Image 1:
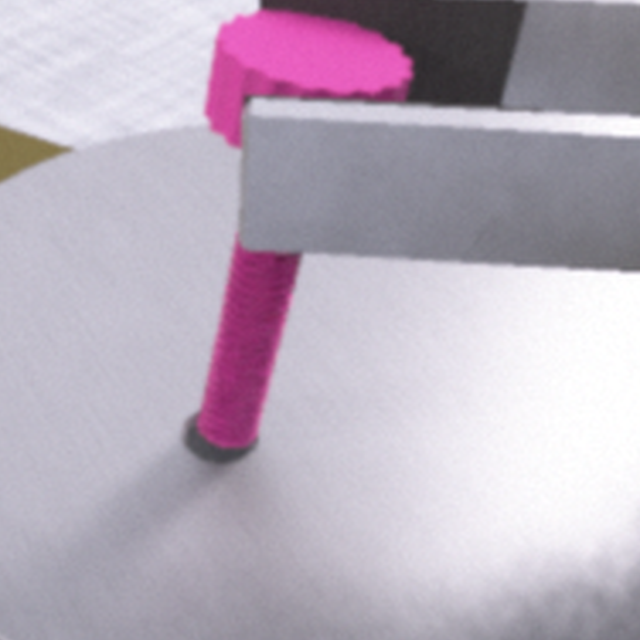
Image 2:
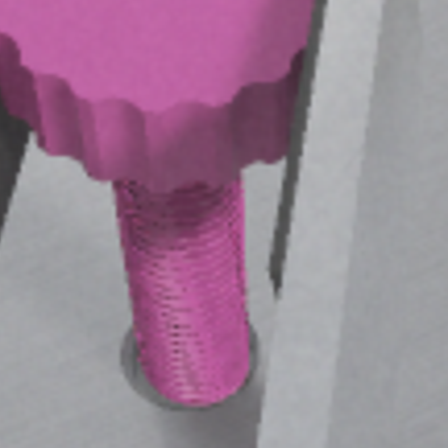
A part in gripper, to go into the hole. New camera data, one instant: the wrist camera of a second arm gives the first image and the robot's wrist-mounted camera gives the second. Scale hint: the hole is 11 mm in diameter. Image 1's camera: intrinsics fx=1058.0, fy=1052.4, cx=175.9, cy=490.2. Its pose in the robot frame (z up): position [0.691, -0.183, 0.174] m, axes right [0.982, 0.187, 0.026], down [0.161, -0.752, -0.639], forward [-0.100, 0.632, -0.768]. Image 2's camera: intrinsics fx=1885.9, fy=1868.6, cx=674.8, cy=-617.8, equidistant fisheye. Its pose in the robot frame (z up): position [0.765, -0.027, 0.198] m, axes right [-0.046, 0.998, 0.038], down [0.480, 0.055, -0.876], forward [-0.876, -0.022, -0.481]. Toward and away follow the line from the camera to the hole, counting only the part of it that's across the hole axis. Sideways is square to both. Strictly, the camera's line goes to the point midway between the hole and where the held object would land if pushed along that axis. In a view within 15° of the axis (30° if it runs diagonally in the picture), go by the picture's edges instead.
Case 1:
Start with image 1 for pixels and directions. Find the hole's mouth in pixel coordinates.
[220, 435]

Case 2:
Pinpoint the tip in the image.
[227, 428]

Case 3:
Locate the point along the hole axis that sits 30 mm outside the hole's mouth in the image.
[232, 288]

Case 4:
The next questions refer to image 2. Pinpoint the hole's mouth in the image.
[189, 353]

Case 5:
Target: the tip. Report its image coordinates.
[194, 358]

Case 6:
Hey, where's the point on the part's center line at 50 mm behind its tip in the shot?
[166, 51]

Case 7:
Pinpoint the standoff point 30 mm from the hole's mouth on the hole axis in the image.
[134, 155]

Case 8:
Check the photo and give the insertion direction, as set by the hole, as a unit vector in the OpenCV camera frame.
[-0.04, 0.88, 0.48]

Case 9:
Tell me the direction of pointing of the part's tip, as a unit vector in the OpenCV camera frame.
[-0.16, 0.81, 0.56]

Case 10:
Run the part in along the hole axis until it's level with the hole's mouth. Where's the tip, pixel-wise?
[196, 363]

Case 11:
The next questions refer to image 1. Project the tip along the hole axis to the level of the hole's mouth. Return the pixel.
[227, 432]

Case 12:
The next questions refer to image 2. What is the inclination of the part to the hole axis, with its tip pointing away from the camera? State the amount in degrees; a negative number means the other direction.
8

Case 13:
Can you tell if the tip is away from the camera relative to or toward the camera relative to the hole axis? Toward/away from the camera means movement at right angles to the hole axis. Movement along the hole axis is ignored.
toward

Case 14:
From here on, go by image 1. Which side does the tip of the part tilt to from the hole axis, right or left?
left

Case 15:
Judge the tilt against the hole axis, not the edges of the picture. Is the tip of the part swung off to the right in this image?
No.
